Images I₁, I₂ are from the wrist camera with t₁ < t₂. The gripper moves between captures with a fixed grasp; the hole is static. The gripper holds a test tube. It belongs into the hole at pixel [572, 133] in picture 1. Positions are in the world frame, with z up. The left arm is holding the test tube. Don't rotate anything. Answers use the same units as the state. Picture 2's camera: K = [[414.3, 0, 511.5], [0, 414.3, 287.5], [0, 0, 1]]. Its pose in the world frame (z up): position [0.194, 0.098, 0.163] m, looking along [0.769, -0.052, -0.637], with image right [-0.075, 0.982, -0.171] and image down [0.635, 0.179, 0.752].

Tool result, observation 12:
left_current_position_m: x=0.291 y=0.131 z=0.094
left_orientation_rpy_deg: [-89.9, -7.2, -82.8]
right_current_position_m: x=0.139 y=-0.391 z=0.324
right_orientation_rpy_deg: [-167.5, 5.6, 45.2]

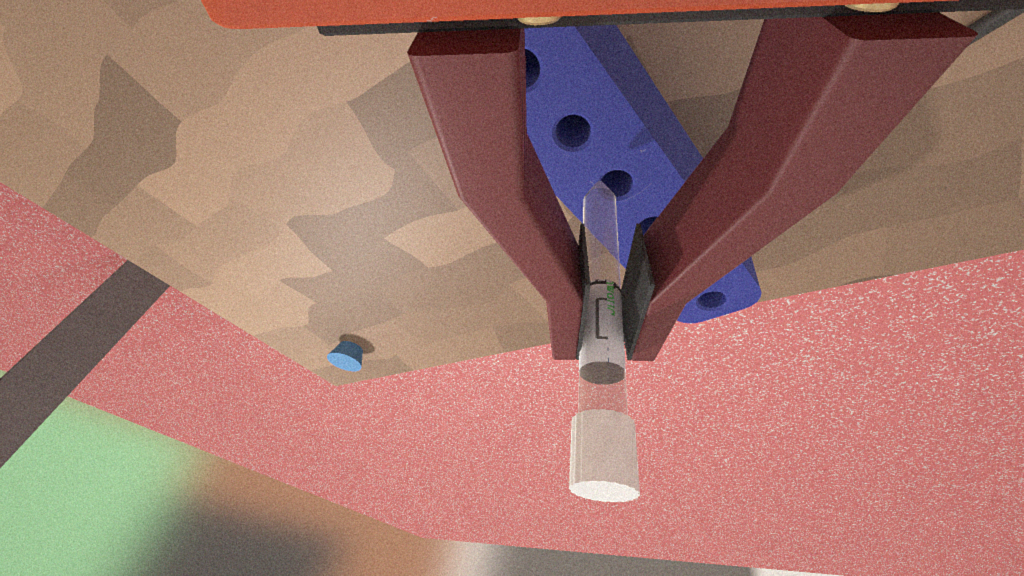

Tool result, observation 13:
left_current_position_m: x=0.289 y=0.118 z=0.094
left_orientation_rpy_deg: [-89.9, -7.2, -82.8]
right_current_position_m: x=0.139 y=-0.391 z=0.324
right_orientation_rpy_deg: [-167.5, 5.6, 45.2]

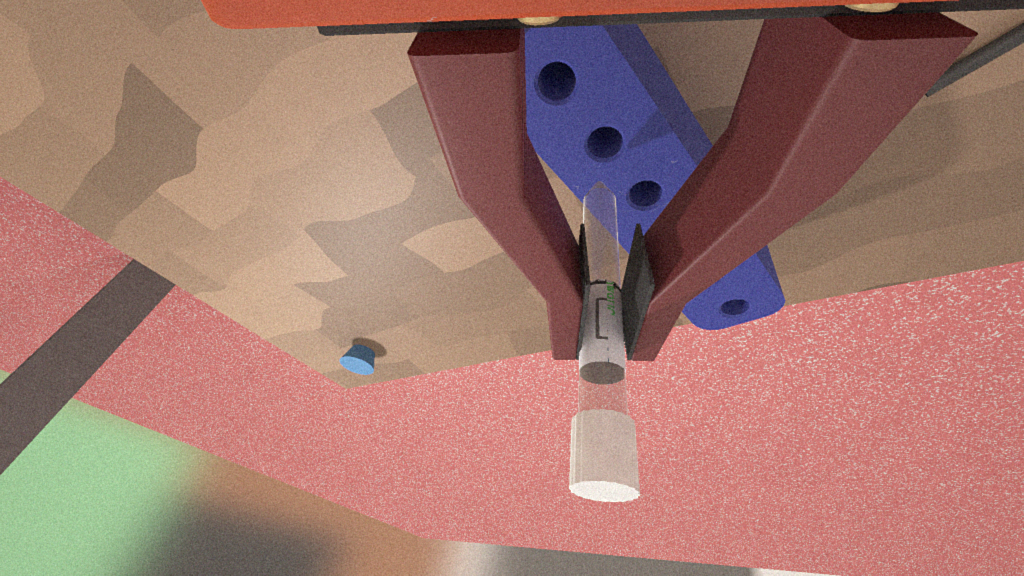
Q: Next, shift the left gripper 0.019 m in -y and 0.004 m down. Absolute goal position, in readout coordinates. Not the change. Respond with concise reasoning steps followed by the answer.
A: Now at x=0.289 y=0.118 z=0.094
Move by x=0.000 y=-0.019 z=-0.004
x: 0.289 + 0.000 = 0.289
y: 0.118 - 0.019 = 0.099
z: 0.094 - 0.004 = 0.090
Answer: x=0.289 y=0.099 z=0.090
